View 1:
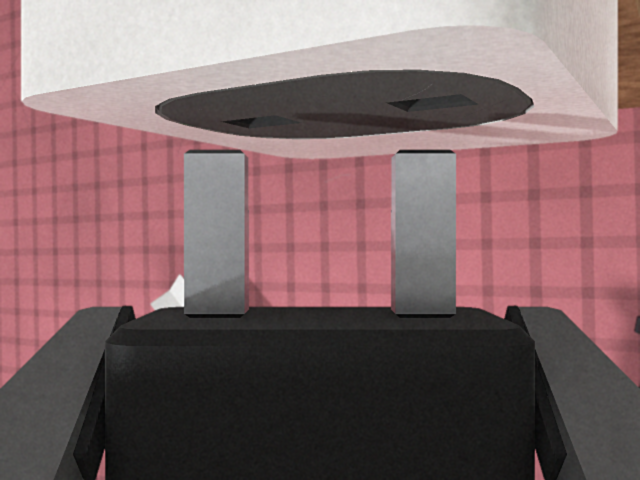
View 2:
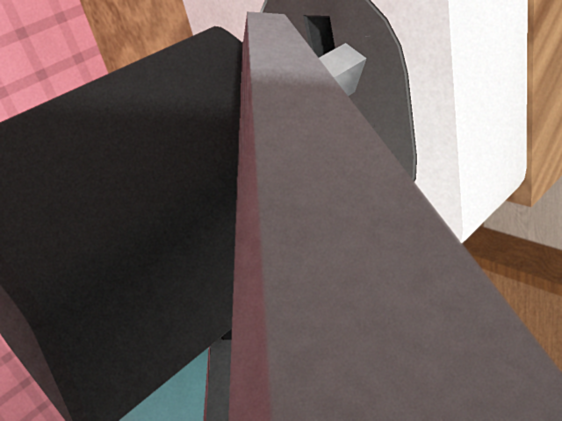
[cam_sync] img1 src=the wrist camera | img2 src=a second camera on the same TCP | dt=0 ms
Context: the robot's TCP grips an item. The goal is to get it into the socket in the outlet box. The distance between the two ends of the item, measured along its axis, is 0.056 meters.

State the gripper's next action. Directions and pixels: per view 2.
Roll the item 30° anticlockwise, as seen from its rear end. Shift the item 2.6 mm toward the top of the picture and 4.1 mm further from the camera. Then guide it straight in.
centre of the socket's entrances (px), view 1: (340,113)
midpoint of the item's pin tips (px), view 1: (320,151)
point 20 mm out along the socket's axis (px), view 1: (340,289)
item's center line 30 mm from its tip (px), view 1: (320,431)
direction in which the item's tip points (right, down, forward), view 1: [0.00, -1.00, 0.00]
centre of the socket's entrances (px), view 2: (332,103)
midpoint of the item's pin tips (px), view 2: (335,119)
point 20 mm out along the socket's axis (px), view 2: (247,156)
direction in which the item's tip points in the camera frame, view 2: [0.70, -0.50, 0.51]
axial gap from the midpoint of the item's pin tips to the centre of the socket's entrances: 4.8 mm
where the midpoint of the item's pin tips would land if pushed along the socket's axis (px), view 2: (353,107)
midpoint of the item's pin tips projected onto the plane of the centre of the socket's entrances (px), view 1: (320,106)
